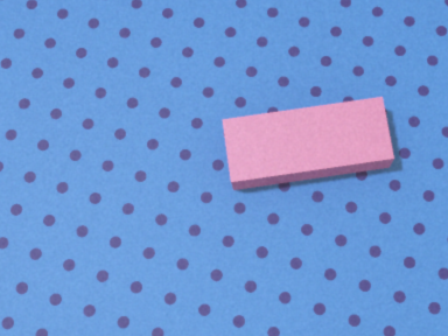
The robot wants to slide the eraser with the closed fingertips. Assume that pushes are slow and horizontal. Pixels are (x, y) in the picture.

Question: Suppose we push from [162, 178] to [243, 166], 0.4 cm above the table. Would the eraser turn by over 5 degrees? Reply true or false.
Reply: false
